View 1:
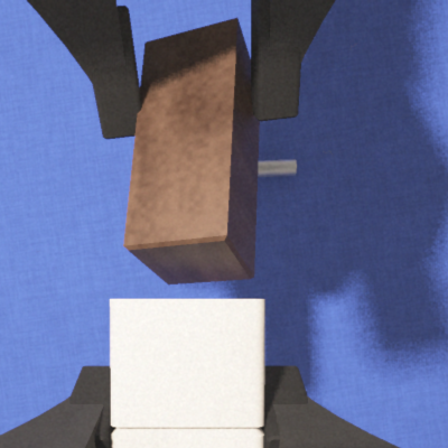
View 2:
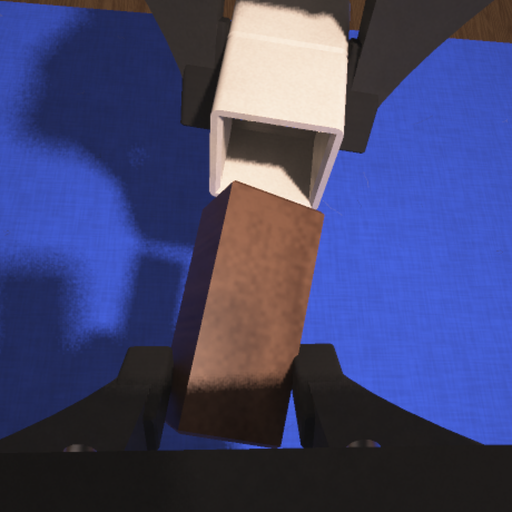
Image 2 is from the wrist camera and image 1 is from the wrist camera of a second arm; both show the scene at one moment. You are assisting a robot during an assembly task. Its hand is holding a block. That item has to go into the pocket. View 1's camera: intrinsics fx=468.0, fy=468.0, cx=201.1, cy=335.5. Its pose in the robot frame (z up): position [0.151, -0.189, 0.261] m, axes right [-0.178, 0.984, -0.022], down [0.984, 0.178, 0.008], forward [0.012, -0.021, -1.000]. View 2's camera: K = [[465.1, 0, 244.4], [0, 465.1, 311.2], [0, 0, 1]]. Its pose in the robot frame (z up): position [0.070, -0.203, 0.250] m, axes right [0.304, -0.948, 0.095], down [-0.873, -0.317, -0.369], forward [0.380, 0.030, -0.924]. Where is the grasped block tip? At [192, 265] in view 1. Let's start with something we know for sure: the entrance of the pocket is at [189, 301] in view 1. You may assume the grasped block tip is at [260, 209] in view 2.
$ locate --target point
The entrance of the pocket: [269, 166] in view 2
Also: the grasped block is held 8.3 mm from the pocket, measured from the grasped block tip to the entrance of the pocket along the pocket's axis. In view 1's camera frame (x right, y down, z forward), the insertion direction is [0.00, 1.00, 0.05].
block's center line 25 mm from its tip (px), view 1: [199, 168]
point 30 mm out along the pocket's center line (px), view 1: [189, 159]
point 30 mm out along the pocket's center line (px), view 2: [255, 274]
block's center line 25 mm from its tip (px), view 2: [240, 307]
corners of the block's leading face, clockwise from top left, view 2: [206, 207], [235, 180], [320, 211], [280, 231]
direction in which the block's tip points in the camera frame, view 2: [0.20, -0.97, 0.14]
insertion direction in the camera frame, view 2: [0.13, -0.90, 0.42]
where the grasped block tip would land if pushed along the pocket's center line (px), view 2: [264, 182]
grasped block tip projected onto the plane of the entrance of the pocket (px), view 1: [192, 301]
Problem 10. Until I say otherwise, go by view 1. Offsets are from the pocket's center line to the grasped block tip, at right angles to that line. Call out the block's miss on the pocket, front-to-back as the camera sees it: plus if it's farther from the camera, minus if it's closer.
+6.1 mm
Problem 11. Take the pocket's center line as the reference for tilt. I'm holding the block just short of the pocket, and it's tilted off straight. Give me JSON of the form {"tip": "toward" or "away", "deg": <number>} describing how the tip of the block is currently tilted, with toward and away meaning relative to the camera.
{"tip": "toward", "deg": 16}
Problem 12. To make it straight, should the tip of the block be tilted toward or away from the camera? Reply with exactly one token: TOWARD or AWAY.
AWAY
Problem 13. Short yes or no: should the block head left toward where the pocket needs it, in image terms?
Yes
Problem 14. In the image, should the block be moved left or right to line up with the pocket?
Left
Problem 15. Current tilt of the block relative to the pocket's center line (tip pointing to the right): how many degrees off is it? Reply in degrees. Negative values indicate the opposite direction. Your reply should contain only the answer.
-4
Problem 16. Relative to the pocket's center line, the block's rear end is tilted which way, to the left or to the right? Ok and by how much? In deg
4° right
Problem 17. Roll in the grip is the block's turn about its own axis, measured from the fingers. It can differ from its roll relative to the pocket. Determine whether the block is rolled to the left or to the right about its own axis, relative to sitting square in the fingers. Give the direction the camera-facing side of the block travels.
left
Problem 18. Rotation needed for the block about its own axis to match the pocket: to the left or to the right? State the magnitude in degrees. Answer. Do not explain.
20° right
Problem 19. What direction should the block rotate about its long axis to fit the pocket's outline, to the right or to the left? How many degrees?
20° right
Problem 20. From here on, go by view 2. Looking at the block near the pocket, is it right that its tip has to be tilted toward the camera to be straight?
No
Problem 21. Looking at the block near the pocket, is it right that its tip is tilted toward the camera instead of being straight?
Yes
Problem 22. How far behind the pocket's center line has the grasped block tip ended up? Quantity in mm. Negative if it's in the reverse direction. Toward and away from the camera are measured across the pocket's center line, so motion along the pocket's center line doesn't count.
+6.1
